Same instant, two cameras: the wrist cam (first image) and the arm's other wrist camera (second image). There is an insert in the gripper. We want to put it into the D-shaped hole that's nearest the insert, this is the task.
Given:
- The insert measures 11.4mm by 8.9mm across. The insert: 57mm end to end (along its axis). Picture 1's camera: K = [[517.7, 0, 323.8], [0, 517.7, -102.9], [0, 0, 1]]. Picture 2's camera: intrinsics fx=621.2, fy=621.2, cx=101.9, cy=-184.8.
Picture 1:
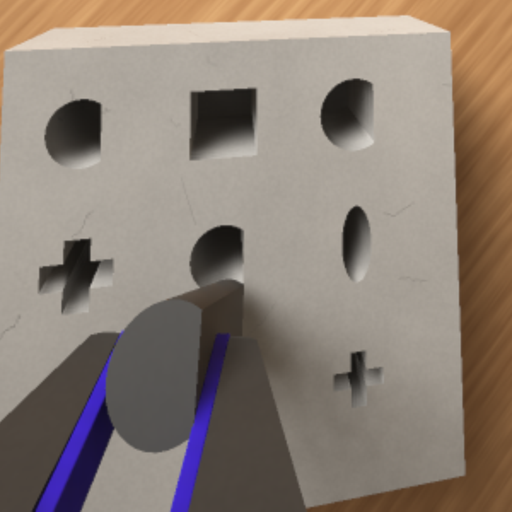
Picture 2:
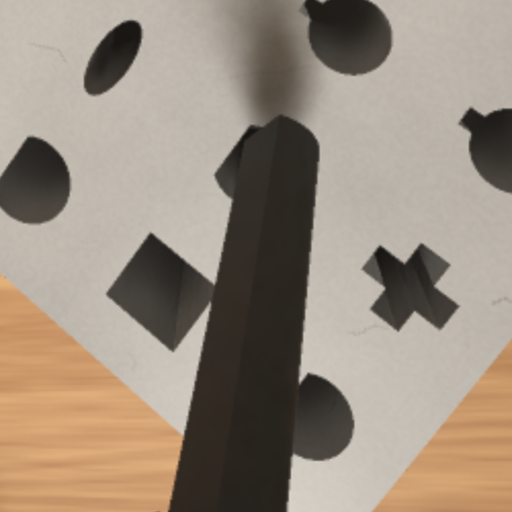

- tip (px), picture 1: [225, 316]
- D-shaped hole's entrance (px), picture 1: [223, 259]
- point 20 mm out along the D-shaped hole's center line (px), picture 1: [221, 332]
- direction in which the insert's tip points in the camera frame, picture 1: [-0.05, 0.57, 0.82]
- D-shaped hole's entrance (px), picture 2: [253, 166]
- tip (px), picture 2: [279, 140]
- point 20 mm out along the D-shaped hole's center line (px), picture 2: [257, 249]
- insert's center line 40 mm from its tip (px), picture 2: [225, 497]
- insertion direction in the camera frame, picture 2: [0.21, 0.03, 0.98]
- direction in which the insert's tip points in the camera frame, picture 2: [0.37, -0.44, 0.82]
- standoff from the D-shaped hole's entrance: 5 mm
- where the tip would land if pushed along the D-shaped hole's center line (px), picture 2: [277, 126]
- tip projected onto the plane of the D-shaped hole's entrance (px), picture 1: [225, 299]

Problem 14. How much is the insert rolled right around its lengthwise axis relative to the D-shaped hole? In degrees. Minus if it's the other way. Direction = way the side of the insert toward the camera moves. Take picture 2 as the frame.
1.6

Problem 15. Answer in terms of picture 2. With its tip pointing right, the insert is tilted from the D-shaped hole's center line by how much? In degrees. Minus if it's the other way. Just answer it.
13.3

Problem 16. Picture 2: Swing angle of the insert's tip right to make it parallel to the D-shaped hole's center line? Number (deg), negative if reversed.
-13.3

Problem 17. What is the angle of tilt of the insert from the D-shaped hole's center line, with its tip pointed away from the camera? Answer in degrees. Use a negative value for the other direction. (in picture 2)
-27.0

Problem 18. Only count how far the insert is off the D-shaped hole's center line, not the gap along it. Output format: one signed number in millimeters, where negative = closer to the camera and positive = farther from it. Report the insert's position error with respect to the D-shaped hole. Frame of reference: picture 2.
-6

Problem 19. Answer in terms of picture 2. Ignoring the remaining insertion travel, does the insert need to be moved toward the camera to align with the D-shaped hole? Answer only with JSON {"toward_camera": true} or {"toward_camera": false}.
{"toward_camera": false}

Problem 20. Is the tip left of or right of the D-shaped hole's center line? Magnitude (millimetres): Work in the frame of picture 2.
right, 4 mm

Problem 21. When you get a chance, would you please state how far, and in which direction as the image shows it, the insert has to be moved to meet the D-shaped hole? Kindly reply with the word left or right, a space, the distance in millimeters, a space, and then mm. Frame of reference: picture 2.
left 4 mm
